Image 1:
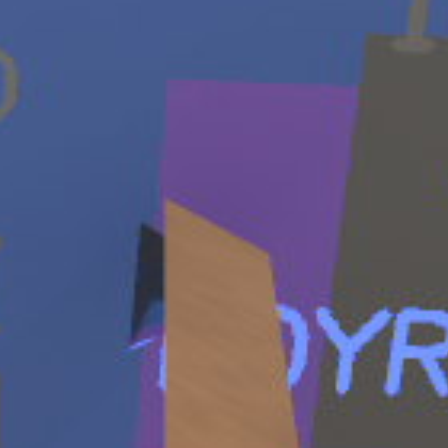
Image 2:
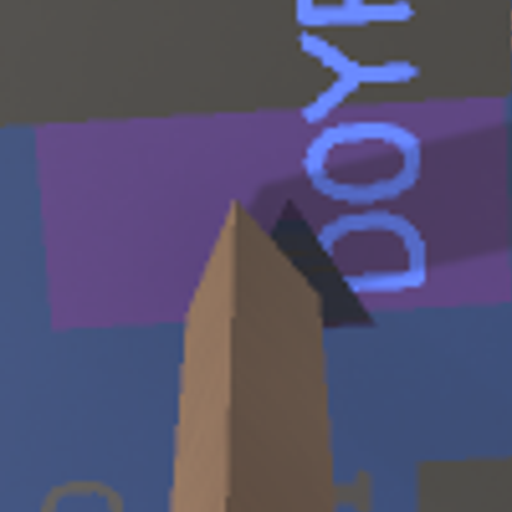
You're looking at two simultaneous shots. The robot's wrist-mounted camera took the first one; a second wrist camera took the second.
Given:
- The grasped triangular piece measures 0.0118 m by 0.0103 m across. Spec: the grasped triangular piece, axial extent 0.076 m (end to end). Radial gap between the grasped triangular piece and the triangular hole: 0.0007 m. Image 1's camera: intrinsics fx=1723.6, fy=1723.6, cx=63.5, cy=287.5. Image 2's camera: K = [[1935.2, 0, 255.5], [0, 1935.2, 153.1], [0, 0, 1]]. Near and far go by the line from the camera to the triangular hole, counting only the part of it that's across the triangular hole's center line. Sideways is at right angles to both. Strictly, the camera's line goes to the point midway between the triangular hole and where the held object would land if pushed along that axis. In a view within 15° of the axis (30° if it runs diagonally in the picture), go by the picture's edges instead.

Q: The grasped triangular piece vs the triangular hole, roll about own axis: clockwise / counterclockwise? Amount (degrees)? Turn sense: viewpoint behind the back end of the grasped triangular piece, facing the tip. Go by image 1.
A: 5° counterclockwise
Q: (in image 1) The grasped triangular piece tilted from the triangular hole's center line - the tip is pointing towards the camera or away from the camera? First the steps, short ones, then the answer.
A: Tip at (199, 254)
30 mm back along its center line: (206, 387)
If it were straight, that would be at (253, 391)
The difference has a component of 18.7 px towards the camera
At about 10.59 px/mm, that's 18.7 / 10.59 = 1.8 mm
Its back end leans asin(1.8 / 30) = 3° that way, so its tip points away from the camera
Answer: Away
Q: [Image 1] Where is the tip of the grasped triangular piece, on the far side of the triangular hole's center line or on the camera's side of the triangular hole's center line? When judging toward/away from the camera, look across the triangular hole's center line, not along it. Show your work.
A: Image 1: tip at (199, 254), triangular hole at (174, 288)
Image 2: tip at (247, 270), triangular hole at (295, 286)
Let g be the gap along the axis, d the offset away from image 1's camera, and s the offset to the right in image 1
s ≈ 3.5 mm
In image 1 it looks -2.4 mm out along the axis: 0.42 g + 0.91 d - 0.02 s = -2.4
In image 2 it looks -1.7 mm out along the axis: 0.28 g - 0.39 d - 0.88 s = -1.7
Solving: g = 0.8 mm, d = -2.9 mm
Answer: Camera's side
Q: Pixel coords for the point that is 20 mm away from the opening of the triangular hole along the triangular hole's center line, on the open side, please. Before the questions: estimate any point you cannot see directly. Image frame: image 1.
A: (205, 377)
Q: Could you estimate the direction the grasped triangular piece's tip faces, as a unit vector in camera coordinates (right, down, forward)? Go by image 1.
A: [0.05, -0.39, 0.92]
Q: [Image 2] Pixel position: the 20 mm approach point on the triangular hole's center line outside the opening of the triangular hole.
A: (299, 358)
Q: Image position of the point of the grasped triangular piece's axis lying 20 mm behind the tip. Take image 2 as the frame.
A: (246, 371)
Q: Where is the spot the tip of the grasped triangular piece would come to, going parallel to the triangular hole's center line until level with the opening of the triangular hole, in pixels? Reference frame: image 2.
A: (247, 267)
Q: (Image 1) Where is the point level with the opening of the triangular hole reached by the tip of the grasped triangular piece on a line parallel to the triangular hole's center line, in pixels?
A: (198, 251)
